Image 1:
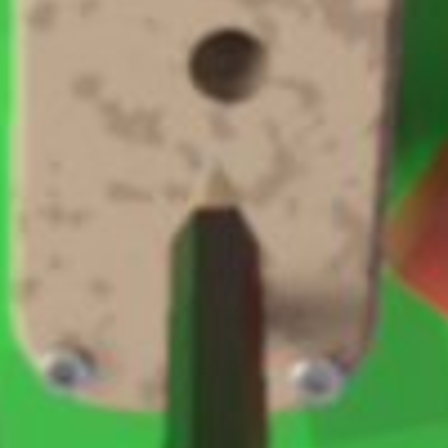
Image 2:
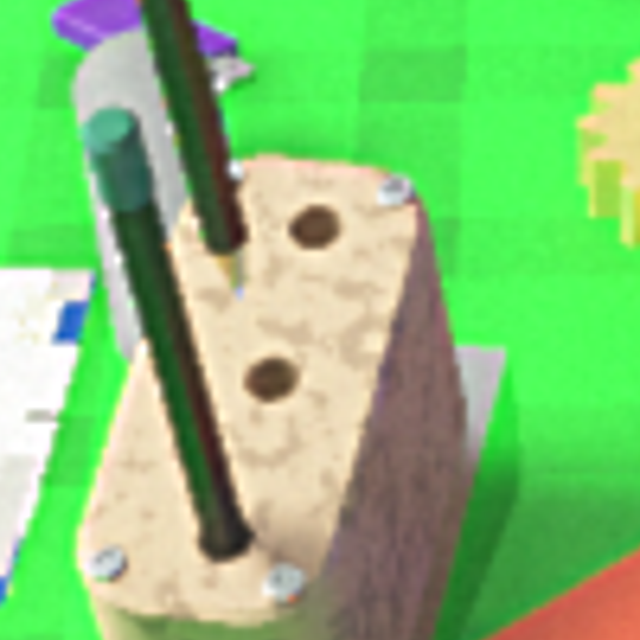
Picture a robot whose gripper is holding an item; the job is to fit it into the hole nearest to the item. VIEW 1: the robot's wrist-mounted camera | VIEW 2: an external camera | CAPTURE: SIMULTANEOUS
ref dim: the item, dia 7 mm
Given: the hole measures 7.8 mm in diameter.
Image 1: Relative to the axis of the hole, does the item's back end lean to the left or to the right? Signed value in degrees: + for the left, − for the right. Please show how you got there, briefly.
Leading end at (214, 159)
30 mm back along its center line: (216, 361)
If it were straight, that would be at (217, 362)
The difference has a component of 1.0 px to the left
At about 14.52 px/mm, that's 1.0 / 14.52 = 0.1 mm
Its back end leans asin(0.1 / 30) = 0° that way
Final answer: 0
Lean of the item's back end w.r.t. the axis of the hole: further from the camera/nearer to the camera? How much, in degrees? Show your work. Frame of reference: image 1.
Leading end at (214, 159)
30 mm back along its center line: (216, 361)
If it were straight, that would be at (217, 362)
The difference has a component of 0.3 px nearer to the camera
At about 12.6 px/mm, that's 0.3 / 12.6 = 0.0 mm
Its back end leans asin(0.0 / 30) = 0° that way
Final answer: 0°
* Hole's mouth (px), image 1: (229, 66)
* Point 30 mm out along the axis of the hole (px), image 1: (234, 230)
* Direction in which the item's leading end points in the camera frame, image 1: [0.00, -0.32, 0.95]
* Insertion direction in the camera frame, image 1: [0.00, -0.32, 0.95]
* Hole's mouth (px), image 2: (271, 379)
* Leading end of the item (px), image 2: (240, 297)
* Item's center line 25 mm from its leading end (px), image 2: (210, 182)
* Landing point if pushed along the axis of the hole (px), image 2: (261, 378)
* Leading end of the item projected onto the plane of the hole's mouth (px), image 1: (213, 65)
